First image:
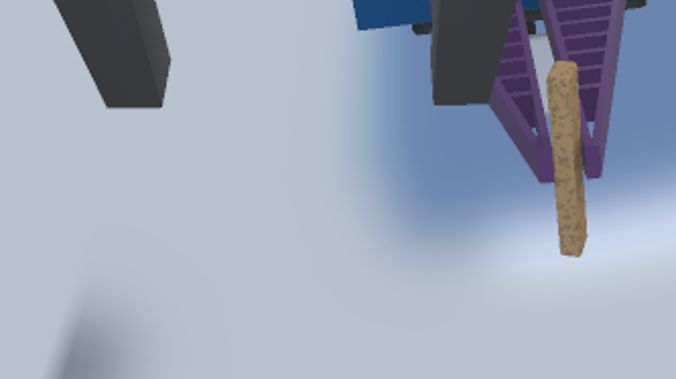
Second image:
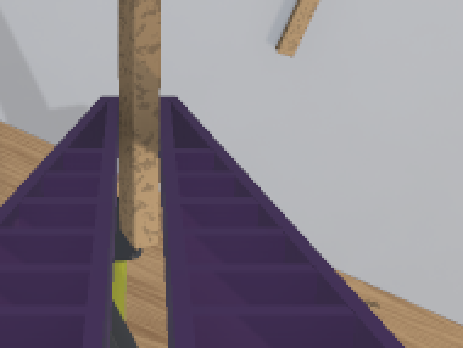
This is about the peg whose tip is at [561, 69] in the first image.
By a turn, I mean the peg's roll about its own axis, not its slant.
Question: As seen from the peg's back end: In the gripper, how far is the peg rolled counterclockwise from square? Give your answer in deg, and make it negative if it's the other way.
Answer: 20
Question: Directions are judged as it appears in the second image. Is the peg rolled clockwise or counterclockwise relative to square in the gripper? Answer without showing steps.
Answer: counterclockwise
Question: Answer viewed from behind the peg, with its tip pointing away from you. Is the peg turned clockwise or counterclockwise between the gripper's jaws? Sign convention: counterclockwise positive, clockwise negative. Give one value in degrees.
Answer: 20
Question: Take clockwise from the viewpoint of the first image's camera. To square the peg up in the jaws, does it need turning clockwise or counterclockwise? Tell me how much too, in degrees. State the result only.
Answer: 20° counterclockwise
